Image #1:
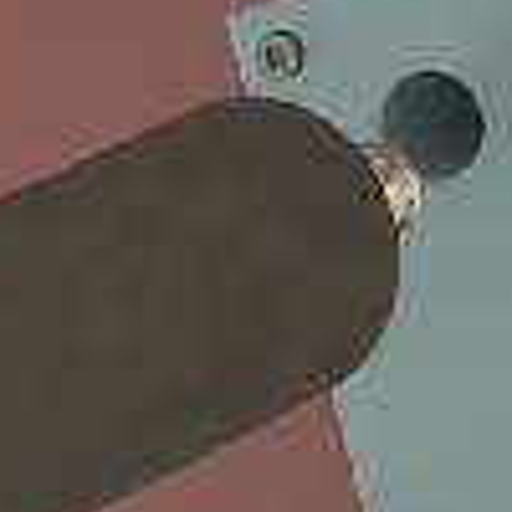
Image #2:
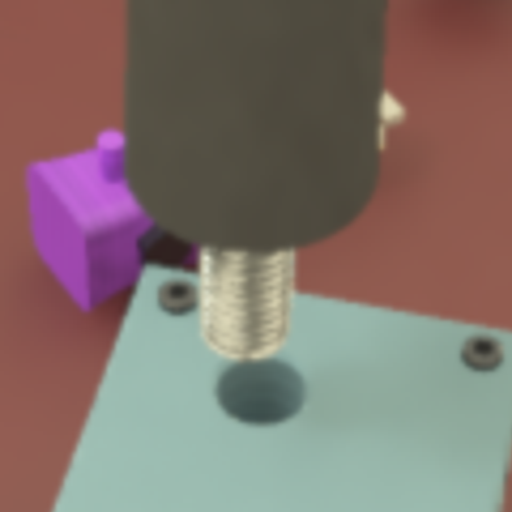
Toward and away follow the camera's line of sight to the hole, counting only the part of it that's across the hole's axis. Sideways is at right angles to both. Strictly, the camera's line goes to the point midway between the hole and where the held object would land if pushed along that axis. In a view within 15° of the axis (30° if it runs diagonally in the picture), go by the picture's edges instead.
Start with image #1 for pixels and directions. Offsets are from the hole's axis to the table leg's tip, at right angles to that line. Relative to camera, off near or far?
Far

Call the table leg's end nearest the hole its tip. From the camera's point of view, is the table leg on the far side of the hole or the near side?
The far side

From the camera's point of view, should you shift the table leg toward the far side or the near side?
The near side

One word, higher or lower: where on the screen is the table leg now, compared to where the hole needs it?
lower

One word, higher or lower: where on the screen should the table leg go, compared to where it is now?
higher
